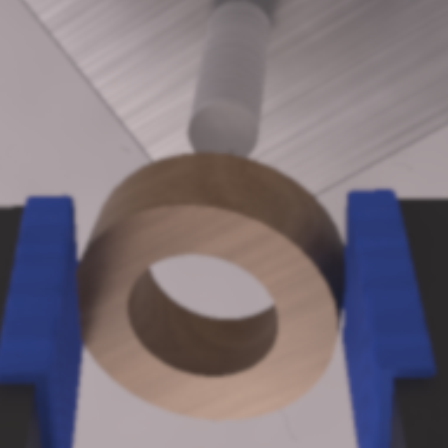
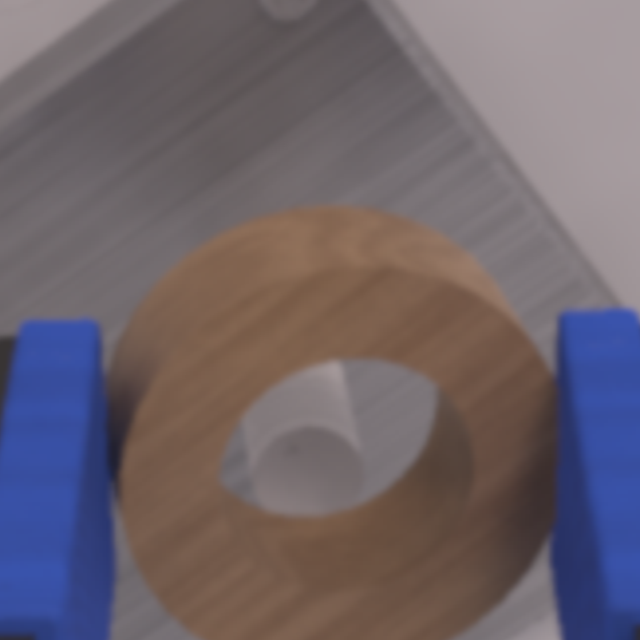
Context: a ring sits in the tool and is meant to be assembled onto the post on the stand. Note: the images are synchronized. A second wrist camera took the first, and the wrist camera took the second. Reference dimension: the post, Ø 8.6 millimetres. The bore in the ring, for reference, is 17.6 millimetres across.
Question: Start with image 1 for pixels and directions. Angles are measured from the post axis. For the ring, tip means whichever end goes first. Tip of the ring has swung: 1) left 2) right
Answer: 2
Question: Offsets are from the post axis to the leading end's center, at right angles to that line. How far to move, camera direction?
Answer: 11.4 mm toward the camera.
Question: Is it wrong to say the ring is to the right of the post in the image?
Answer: No
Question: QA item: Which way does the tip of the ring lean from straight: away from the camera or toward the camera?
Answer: The tip leans 3° toward the camera.
